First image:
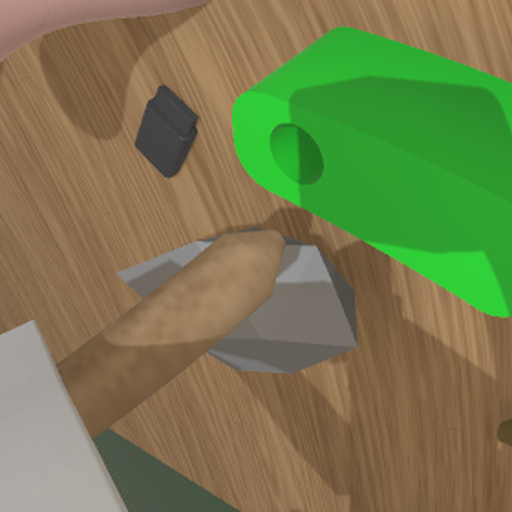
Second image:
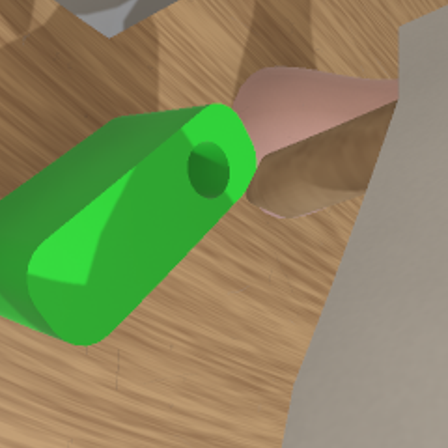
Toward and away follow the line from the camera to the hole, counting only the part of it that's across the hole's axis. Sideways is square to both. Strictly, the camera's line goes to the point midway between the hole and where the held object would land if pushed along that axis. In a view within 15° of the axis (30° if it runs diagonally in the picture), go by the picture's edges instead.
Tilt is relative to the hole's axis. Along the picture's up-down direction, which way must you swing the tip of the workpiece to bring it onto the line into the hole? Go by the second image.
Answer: Upward
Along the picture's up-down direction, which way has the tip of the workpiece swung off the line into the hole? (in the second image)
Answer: Downward
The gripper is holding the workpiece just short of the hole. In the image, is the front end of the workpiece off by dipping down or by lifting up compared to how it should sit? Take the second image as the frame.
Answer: down
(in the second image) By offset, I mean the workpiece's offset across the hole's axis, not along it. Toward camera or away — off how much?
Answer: 11.1 mm toward the camera.
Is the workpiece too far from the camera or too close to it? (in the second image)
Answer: Too close to the camera, by 11.1 mm.
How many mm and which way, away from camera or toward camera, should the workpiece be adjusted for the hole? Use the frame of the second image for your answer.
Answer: 11.1 mm away from the camera.
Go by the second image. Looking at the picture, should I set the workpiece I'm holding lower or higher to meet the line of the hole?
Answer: higher
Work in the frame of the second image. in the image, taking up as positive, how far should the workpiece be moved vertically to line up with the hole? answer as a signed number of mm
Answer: +6.9 mm
